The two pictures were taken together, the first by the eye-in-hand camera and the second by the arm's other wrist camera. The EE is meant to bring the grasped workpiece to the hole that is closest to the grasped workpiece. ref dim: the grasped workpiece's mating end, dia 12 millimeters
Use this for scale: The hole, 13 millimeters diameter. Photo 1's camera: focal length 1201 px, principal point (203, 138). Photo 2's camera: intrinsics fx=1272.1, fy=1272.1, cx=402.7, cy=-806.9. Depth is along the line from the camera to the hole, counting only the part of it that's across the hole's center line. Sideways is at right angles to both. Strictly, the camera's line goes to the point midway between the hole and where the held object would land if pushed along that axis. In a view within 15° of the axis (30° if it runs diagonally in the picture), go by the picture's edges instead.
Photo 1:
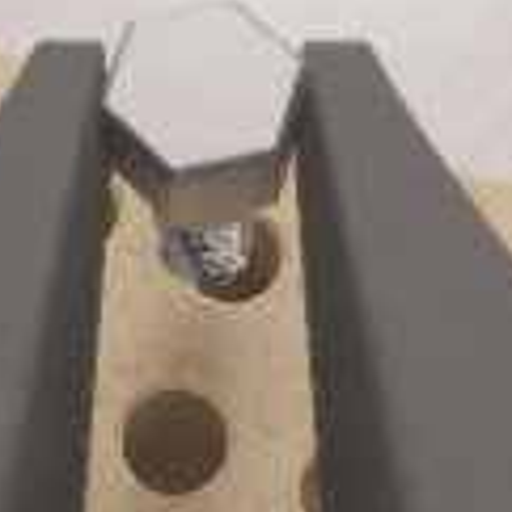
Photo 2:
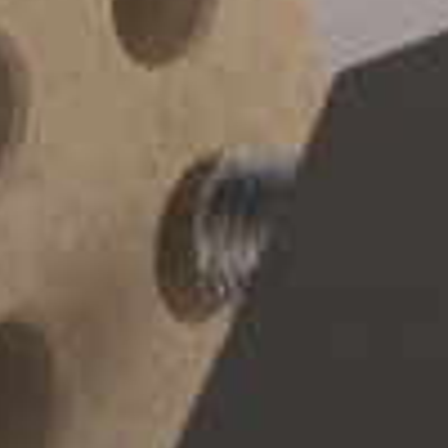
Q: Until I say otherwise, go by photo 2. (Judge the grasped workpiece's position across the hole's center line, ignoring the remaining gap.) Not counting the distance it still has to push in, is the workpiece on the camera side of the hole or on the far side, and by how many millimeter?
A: On the camera side, 3.6 mm.
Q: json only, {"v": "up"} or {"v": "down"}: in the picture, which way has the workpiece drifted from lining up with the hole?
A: {"v": "up"}
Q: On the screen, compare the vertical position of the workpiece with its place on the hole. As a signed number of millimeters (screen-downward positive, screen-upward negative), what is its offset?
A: -1.5 mm
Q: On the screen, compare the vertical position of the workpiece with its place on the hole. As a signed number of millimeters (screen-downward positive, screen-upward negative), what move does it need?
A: +1.5 mm
